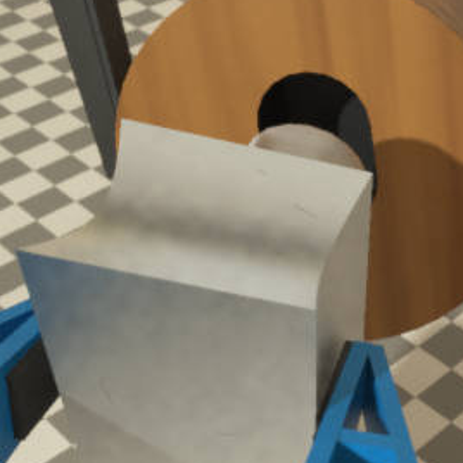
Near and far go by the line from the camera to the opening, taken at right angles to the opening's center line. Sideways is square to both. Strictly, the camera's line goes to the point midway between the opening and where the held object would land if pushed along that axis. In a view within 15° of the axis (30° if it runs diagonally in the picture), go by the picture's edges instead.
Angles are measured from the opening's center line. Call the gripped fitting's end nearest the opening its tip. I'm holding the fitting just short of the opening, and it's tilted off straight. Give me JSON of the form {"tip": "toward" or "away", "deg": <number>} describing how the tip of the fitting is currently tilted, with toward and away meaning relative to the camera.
{"tip": "toward", "deg": 15.1}
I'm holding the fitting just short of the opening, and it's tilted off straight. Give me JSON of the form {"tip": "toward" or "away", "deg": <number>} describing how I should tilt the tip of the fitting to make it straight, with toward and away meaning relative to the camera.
{"tip": "away", "deg": 15.1}
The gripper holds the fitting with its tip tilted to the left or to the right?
The tip is tilted to the right.
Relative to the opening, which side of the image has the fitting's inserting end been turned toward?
Right
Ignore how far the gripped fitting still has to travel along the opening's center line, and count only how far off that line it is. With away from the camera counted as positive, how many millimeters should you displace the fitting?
4.1 mm
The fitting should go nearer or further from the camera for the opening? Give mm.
Further, 4.1 mm.
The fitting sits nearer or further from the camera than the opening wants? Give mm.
Nearer, 4.1 mm.
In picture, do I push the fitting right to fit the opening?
No
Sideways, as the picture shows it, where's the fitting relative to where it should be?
Too far right
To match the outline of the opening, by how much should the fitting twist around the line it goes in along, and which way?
Anticlockwise, 11.7°.
